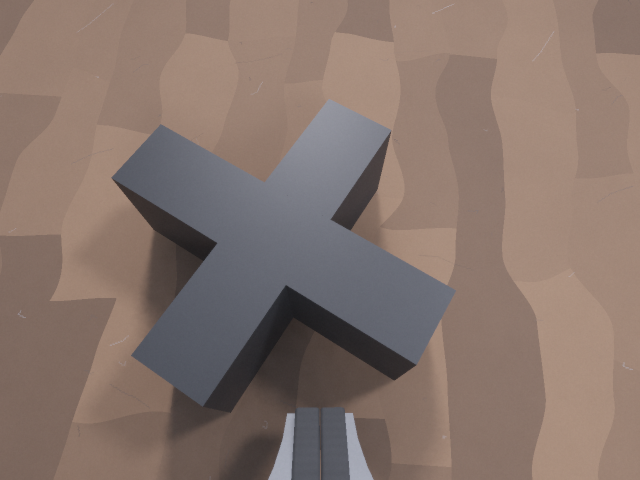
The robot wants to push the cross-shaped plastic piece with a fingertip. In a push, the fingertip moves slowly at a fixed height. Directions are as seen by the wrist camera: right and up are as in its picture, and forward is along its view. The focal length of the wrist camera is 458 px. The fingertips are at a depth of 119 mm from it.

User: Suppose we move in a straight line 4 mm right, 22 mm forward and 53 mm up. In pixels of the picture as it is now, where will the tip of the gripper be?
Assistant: [332, 223]

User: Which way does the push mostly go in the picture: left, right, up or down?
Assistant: up

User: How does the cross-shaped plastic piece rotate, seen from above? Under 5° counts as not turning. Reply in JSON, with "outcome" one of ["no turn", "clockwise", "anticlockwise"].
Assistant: {"outcome": "anticlockwise"}
